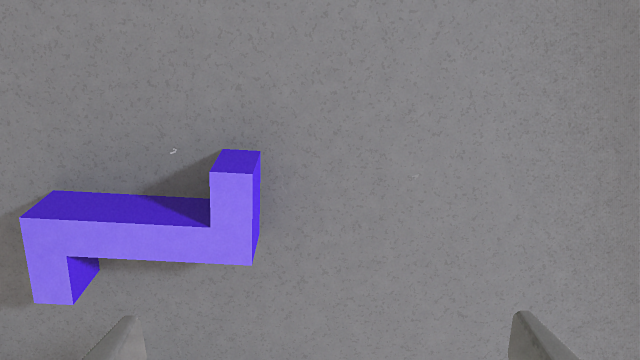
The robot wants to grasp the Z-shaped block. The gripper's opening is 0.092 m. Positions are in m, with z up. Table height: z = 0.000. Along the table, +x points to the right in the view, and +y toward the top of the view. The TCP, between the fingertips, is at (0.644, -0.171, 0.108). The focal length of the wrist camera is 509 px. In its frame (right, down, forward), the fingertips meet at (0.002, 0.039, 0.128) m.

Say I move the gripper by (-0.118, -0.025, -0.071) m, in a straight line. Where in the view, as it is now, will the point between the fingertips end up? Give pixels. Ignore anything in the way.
(28, 271)

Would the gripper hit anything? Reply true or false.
false

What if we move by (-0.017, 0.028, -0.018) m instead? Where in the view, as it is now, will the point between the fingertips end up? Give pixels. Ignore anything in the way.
(262, 207)

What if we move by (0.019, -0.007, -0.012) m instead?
(394, 331)
